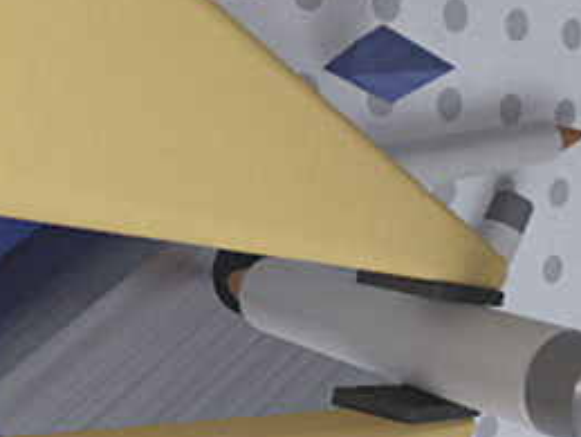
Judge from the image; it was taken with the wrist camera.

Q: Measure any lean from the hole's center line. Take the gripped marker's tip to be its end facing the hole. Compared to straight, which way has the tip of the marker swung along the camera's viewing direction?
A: Away from the camera
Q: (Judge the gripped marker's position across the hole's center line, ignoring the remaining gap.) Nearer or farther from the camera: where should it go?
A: farther
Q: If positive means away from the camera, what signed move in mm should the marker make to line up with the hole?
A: +6.3 mm
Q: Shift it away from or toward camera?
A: Away
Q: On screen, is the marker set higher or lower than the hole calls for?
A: lower
